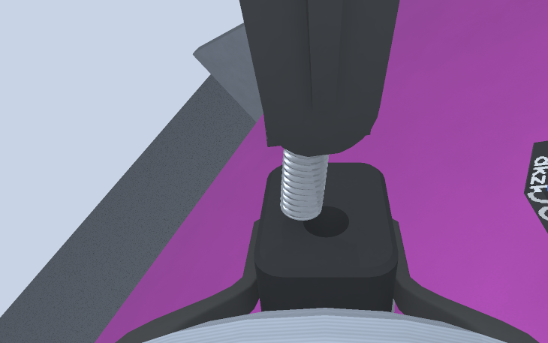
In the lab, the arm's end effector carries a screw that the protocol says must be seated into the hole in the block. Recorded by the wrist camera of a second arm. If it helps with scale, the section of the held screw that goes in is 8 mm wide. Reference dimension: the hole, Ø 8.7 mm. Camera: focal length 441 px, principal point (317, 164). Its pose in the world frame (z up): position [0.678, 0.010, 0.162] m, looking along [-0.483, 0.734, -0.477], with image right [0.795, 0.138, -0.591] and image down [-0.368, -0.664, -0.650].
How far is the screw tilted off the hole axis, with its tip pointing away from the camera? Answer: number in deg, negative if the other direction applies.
-0.3
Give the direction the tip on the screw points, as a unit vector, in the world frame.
[-0.65, -0.14, -0.75]
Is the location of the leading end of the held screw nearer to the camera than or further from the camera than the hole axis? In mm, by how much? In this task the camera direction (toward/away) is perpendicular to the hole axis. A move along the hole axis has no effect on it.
0.8 mm further
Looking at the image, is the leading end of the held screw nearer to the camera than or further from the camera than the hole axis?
further
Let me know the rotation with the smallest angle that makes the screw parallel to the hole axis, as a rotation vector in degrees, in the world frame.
[1, -6, 0]
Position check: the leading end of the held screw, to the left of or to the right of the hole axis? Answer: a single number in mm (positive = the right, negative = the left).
-4.6
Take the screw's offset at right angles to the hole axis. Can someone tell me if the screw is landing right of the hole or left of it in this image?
It's landing left of it.
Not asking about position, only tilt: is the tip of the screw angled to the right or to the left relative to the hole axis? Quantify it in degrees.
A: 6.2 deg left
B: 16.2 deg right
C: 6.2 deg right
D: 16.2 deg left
A
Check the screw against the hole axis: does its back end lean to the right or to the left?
right
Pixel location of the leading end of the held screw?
(301, 207)
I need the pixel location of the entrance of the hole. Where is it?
(326, 221)
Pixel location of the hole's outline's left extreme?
(303, 221)
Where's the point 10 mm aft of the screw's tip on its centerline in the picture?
(305, 163)
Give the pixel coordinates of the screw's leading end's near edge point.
(301, 221)
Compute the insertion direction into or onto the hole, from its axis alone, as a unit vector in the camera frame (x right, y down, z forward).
[0.01, 0.82, 0.57]
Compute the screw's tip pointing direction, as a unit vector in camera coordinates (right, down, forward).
[-0.09, 0.82, 0.57]
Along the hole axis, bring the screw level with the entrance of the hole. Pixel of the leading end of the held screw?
(301, 218)
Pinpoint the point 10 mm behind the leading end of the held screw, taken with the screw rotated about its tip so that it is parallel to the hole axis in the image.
(299, 163)
